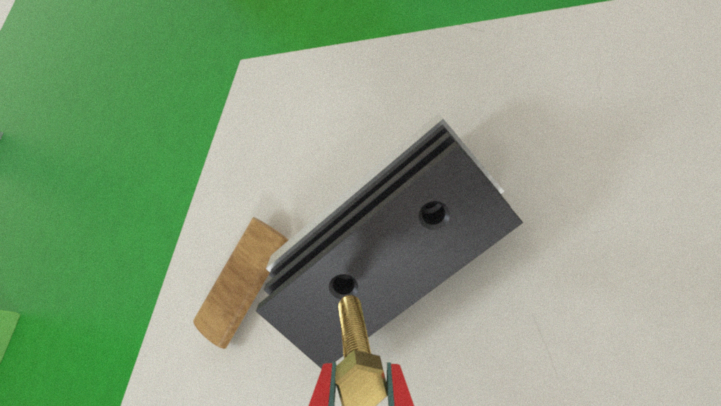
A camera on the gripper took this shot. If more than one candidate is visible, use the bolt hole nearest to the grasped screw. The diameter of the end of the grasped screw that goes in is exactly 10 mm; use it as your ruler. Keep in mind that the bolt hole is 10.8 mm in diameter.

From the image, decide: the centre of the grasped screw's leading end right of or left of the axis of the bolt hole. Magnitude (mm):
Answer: right, 3 mm

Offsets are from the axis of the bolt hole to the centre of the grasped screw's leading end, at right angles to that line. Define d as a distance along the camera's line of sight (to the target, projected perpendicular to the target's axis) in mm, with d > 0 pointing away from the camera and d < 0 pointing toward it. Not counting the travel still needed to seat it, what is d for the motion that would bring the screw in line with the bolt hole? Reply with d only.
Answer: 4

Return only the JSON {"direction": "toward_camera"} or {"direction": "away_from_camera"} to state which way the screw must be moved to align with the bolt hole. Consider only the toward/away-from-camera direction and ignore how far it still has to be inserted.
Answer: {"direction": "away_from_camera"}

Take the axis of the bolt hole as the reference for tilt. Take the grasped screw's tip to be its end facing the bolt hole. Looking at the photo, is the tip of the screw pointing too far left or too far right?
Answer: It's pointing too far left.

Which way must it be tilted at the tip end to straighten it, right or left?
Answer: right

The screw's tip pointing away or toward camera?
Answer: away

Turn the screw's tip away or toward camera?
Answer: toward

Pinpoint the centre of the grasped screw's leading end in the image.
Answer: [349, 304]

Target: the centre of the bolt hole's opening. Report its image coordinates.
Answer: [343, 287]

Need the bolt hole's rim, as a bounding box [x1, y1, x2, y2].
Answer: [332, 277, 354, 296]

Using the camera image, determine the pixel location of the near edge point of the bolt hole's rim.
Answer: [344, 277]

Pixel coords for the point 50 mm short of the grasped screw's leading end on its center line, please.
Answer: [359, 370]

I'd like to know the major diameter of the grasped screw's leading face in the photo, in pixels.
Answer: 22 px

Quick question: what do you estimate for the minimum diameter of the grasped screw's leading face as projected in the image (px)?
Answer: 20 px

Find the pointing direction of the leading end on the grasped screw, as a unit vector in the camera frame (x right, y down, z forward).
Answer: [-0.09, -0.23, 0.97]

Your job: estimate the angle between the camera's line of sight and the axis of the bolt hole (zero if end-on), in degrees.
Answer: 31 degrees

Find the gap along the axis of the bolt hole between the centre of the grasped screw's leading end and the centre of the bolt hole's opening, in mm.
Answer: 21 mm

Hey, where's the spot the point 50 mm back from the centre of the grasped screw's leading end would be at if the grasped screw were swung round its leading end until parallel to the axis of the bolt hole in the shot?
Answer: [346, 387]

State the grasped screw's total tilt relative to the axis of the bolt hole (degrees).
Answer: 9 degrees
